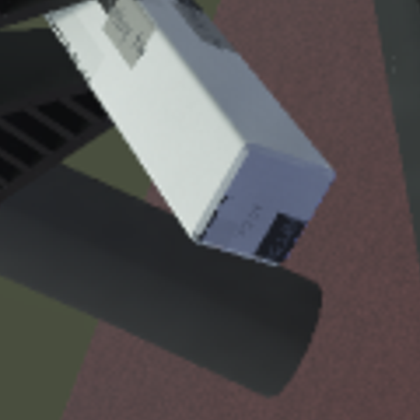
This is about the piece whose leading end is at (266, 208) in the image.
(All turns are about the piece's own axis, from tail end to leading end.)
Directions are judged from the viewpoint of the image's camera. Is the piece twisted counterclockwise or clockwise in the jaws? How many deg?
Counterclockwise, 15°
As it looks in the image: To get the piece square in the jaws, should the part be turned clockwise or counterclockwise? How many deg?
Clockwise, 15°
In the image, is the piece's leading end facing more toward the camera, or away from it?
Toward
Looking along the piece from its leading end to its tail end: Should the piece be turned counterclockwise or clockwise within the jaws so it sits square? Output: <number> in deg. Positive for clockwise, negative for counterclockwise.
15
